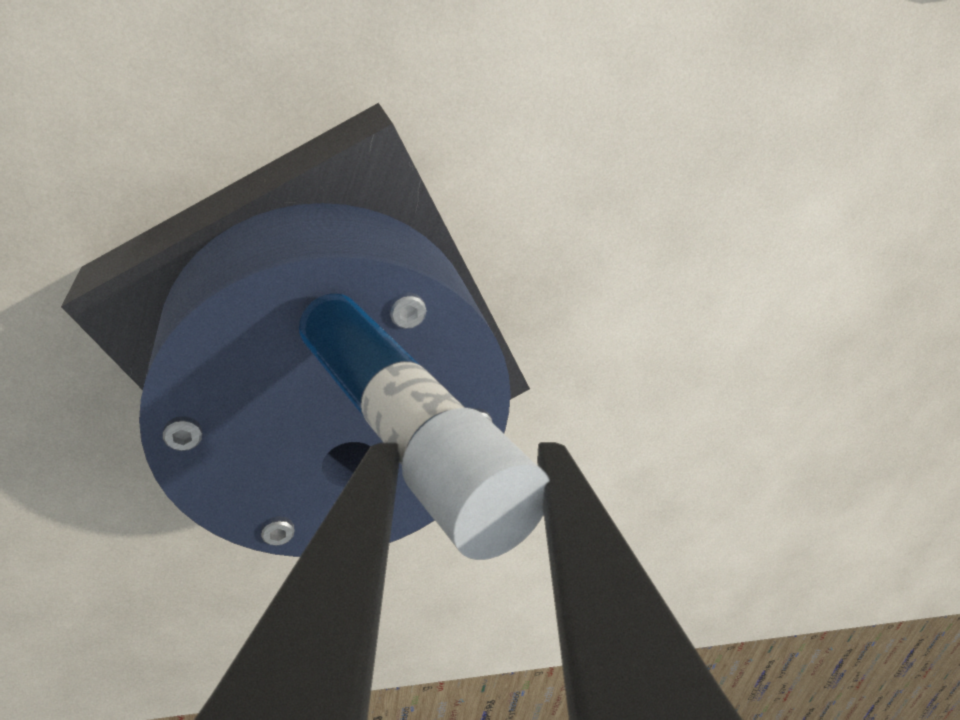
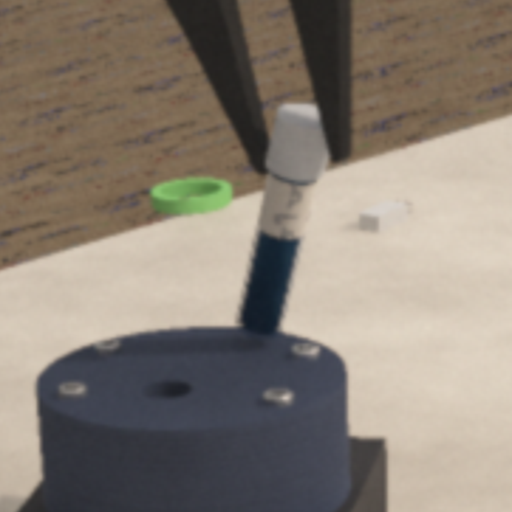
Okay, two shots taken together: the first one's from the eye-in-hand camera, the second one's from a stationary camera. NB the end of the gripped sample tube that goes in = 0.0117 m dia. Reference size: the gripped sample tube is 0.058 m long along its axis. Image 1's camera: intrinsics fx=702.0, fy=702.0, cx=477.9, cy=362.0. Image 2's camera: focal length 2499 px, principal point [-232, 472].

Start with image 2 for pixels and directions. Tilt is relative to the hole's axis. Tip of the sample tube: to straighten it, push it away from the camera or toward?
Toward

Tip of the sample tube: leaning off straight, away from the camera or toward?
Away

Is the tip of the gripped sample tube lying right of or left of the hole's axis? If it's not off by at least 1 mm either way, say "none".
Right

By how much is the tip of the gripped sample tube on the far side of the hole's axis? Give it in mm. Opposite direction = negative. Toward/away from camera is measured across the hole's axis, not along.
30

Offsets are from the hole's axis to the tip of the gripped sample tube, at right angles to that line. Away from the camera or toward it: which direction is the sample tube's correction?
Toward the camera.

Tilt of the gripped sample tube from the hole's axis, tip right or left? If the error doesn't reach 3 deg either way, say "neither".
Left
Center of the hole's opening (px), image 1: [351, 464]
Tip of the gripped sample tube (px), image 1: [328, 321]
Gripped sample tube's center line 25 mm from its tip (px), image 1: [387, 386]
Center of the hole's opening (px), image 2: [166, 389]
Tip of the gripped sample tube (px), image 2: [257, 328]
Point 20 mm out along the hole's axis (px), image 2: [162, 310]
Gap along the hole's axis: 4 mm
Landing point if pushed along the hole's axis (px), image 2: [258, 344]
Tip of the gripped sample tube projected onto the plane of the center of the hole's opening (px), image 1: [326, 311]
